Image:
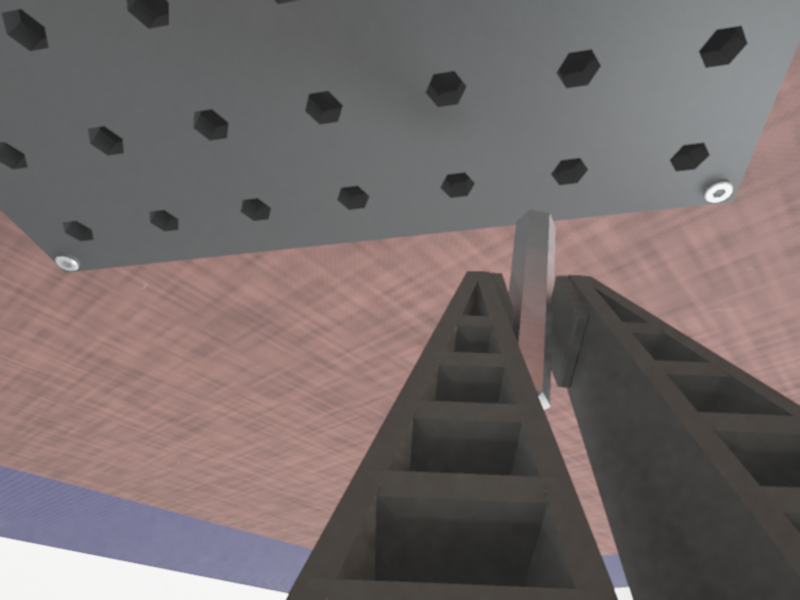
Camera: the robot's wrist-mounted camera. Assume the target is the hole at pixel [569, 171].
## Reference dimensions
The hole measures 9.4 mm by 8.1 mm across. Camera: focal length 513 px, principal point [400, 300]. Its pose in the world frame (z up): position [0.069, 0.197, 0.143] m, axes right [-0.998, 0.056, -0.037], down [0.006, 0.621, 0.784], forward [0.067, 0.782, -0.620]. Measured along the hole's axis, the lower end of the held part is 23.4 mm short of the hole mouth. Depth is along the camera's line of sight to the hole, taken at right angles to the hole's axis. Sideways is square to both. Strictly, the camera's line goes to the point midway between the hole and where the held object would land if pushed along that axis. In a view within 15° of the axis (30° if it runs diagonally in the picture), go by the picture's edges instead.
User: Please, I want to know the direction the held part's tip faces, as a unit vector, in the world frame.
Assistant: [-0.18, 0.06, -0.98]
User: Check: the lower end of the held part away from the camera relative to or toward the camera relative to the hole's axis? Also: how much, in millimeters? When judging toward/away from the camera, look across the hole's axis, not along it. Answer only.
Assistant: Toward, 8.0 mm
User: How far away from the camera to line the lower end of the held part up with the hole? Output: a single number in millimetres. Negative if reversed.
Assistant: 8.0
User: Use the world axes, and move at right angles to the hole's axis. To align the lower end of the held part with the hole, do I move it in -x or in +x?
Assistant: -x
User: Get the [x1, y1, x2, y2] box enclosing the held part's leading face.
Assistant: [519, 210, 552, 235]
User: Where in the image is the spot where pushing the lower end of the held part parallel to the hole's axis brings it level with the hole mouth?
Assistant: [524, 159]
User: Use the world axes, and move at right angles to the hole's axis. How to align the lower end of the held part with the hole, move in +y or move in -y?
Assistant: +y
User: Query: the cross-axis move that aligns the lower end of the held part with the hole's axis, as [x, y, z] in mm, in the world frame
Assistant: [-12.1, 4.3, 0.0]
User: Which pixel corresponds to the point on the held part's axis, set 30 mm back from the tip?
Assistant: [528, 325]
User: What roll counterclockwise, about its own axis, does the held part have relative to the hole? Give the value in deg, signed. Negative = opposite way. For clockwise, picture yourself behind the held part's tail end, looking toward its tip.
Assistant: -12
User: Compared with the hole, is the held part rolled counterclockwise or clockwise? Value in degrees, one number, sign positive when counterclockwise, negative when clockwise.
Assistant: -12
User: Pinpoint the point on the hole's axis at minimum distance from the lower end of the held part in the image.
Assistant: [586, 236]
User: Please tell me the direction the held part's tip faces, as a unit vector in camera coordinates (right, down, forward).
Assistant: [0.22, -0.73, 0.65]
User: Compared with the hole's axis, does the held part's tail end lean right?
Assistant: No
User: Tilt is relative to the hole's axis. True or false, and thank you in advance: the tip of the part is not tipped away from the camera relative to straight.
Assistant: False
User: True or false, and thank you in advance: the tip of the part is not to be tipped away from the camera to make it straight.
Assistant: True
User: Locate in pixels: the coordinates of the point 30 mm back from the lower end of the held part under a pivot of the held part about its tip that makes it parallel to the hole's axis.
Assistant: [556, 333]
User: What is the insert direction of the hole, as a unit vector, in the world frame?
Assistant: [0.00, 0.00, -1.00]
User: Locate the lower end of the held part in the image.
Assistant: [535, 223]
